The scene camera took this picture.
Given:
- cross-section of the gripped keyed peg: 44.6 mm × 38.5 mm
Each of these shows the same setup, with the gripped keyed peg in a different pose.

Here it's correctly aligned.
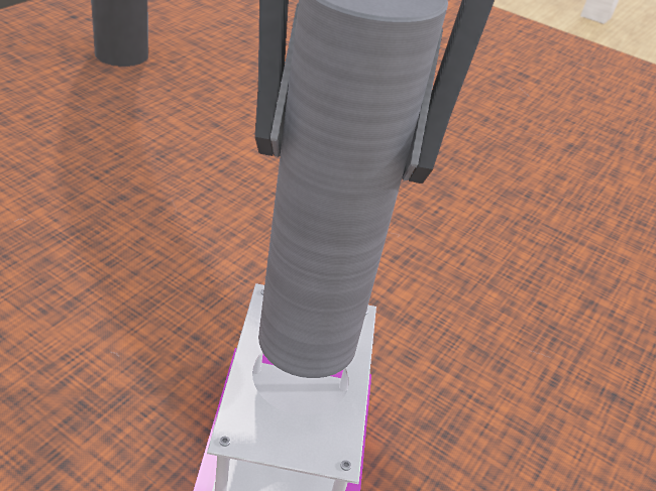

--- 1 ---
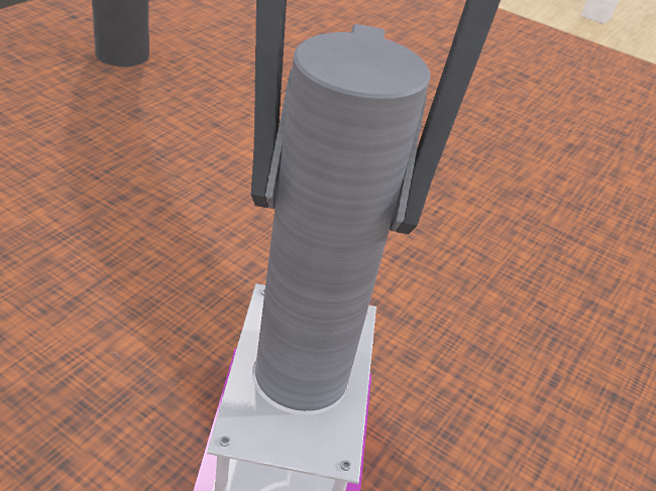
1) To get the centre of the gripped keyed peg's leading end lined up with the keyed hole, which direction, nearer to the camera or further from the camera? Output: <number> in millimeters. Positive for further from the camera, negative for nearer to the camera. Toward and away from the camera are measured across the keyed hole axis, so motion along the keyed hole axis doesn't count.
0.0

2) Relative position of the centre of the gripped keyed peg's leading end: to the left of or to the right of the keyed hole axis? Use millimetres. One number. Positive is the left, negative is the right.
-0.3

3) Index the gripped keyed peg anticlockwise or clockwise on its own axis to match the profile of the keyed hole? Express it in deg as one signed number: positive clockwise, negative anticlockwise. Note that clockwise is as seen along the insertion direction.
0

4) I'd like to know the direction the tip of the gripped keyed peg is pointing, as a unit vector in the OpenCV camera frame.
[-0.11, 0.71, 0.69]

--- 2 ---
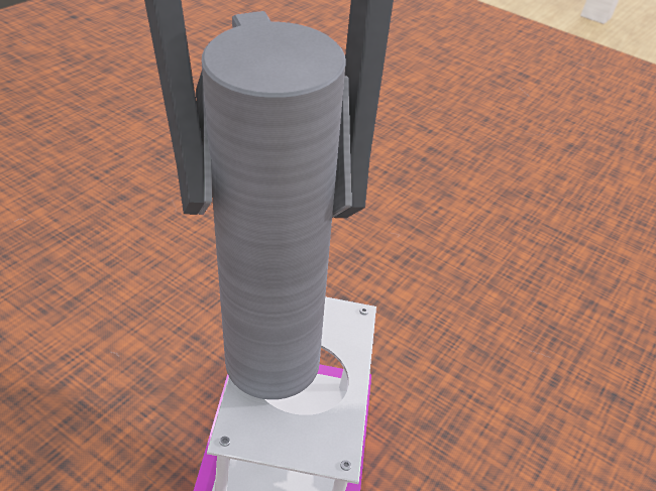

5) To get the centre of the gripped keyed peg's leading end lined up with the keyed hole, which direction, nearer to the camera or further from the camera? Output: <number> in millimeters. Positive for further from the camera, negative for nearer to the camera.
-1.6

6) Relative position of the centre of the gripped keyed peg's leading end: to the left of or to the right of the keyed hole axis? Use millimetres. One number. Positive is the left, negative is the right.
12.4

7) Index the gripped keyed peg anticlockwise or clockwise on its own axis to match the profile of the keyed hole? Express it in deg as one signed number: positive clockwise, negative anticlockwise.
27

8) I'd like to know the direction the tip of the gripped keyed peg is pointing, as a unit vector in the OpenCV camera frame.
[-0.02, 0.67, 0.75]

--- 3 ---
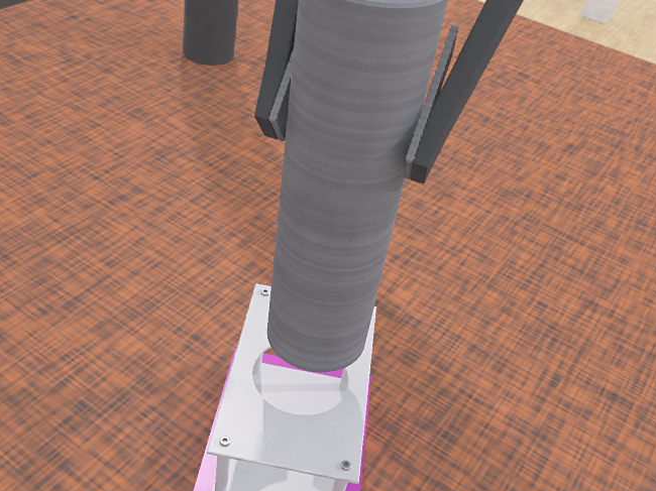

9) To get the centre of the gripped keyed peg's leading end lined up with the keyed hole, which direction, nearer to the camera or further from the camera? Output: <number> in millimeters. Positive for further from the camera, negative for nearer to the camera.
-0.9

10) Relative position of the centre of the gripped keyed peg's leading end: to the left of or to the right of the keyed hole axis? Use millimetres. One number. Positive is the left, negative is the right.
-2.9

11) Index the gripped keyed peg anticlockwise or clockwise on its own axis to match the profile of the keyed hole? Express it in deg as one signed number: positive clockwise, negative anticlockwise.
-10

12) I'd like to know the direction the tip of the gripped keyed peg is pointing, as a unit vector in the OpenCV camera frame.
[-0.09, 0.71, 0.70]

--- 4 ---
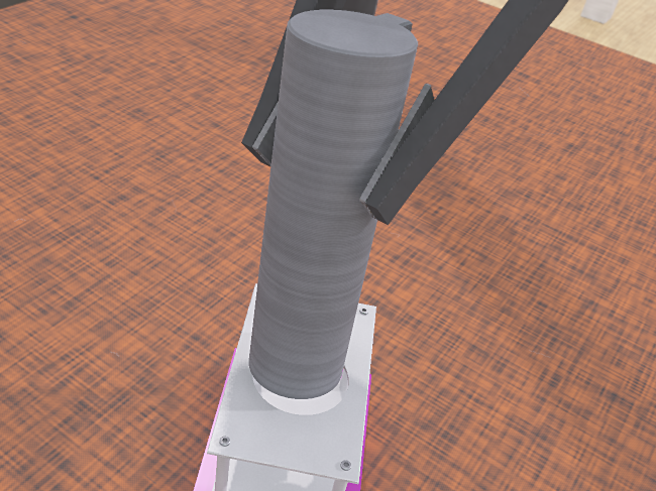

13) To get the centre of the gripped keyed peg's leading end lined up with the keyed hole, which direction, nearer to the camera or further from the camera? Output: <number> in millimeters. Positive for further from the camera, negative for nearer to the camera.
-1.2

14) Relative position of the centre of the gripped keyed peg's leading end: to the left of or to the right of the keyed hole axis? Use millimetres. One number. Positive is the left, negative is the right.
2.9

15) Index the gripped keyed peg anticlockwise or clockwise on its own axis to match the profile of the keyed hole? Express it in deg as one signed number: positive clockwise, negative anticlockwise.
-31

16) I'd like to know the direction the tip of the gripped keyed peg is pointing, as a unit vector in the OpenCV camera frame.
[-0.12, 0.78, 0.62]

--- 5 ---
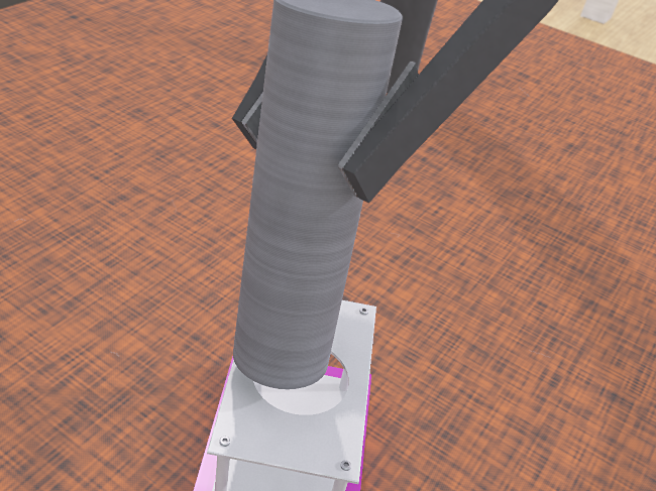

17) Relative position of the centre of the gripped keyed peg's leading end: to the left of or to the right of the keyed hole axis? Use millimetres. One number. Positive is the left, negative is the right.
9.3

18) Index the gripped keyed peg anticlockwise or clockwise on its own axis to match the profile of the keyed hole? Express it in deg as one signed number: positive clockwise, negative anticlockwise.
-3

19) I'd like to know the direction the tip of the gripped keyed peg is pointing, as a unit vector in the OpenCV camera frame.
[-0.14, 0.82, 0.55]
